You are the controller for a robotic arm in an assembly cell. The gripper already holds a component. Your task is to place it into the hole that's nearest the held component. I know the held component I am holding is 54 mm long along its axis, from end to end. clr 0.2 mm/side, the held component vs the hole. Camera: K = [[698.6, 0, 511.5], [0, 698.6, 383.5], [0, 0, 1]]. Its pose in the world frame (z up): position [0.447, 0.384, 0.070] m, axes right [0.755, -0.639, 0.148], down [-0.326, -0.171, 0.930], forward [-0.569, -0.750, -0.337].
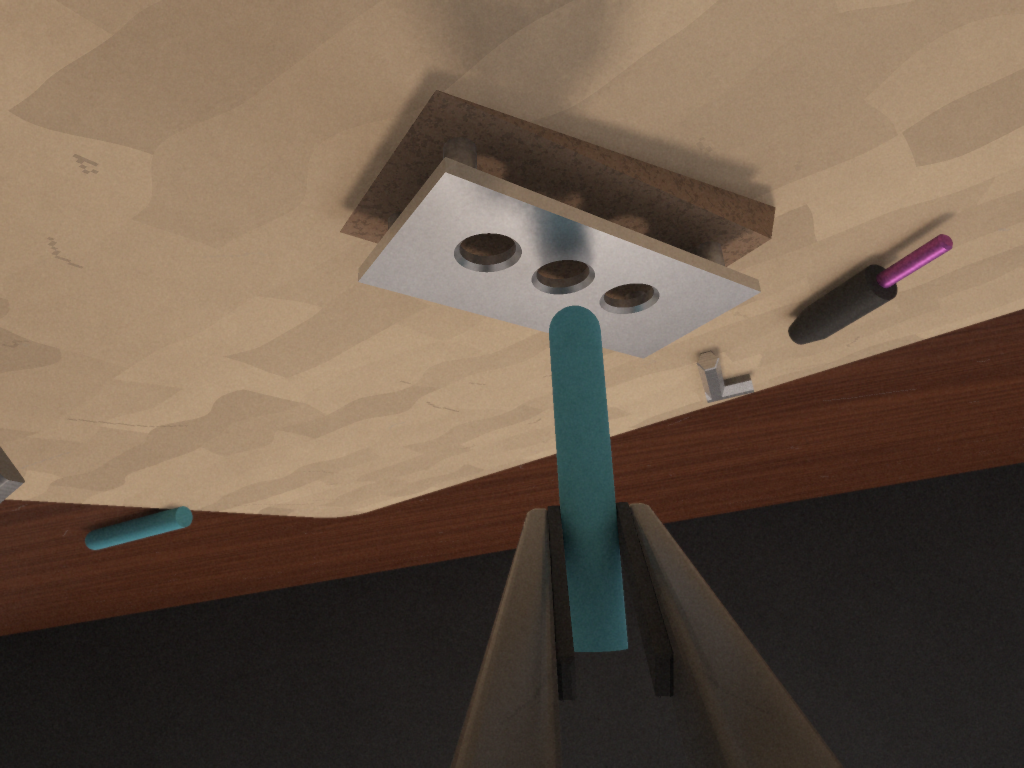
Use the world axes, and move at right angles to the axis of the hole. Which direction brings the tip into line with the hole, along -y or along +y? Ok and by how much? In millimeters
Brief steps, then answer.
Move right ≈ -1.1 mm, along [0.83, -0.55, 0.09]
Move to the far side ≈ -1.2 mm, along [-0.55, -0.83, 0.08]
y: -1.1 × -0.55 + -1.2 × -0.83 = 1.6 mm
Answer: +y, 1.6 mm
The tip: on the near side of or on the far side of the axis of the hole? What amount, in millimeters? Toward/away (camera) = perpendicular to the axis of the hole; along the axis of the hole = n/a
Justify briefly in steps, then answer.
Tip at [572, 307], hole at [563, 277]
Gap along the axis ≈ 5.3 mm
Pushed straight in, it lands at [570, 280]
Its miss has a component of 3.7 px to the far side
Scale that way ≈ 3.12 px/mm
Offset = 3.7 / 3.12 = 1.2 mm
Answer: far side, 1.2 mm
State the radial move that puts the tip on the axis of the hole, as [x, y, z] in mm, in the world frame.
[-0.3, 1.6, -0.2]
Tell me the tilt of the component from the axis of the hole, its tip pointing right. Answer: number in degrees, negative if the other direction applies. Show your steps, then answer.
Tip at [572, 307]
50 mm back along its center line: [596, 621]
If it were straight, that would be at [603, 620]
The difference has a component of 6.8 px left
At about 6.99 px/mm, that's 6.8 / 6.99 = 1.0 mm
Its tail end leans asin(1.0 / 50) = 1° that way, so its tip points right
Answer: 1
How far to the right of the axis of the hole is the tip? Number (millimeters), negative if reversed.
1.1
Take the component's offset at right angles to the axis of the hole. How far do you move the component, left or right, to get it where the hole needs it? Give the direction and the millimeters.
1.1 mm left
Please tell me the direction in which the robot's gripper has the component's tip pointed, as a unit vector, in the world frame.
[0.12, -0.02, -0.99]
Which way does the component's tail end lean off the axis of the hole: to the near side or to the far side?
far side
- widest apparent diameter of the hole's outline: 53 px
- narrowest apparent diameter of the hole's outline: 28 px
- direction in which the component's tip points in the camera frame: [-0.05, -0.96, 0.28]
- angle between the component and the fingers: 57°
